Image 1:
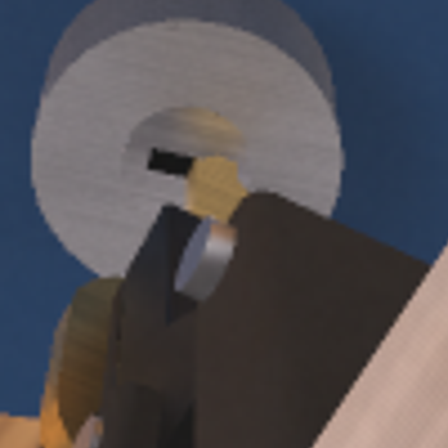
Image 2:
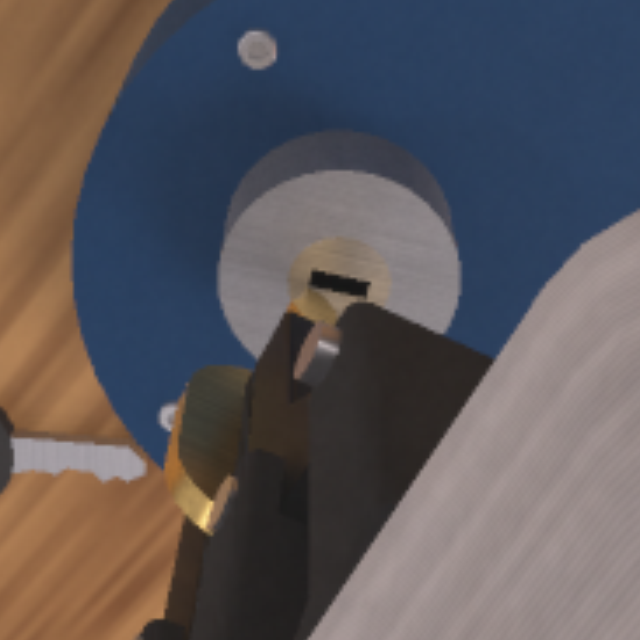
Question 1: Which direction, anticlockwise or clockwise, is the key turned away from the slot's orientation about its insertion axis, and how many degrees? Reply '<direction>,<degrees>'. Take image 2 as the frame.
clockwise,13
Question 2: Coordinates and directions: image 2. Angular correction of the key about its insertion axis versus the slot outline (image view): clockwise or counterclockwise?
counterclockwise
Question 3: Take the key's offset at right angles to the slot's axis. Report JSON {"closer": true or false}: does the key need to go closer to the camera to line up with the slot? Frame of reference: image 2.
{"closer": true}
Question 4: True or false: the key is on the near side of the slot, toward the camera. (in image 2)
False
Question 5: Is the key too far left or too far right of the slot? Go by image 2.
left
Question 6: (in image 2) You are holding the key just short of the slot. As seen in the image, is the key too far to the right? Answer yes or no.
No
